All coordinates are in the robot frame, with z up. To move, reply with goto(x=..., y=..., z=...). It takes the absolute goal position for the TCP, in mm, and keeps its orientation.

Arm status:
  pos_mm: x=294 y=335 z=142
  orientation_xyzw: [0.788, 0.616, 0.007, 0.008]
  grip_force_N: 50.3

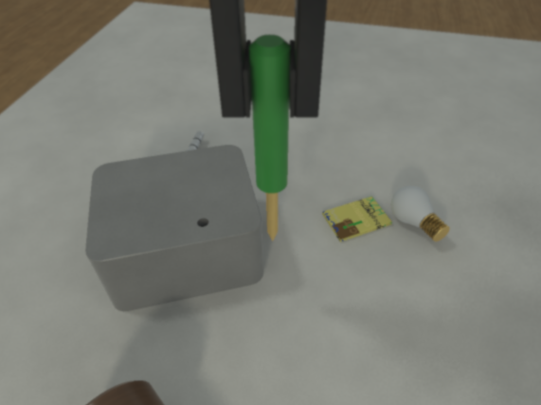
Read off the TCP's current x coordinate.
294

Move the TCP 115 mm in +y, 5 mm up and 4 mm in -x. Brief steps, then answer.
Now at x=294 y=335 z=142
Move by x=-4 y=115 z=5
x: 294 - 4 = 290
y: 335 + 115 = 450
z: 142 + 5 = 147
Final answer: goto(x=290, y=450, z=147)
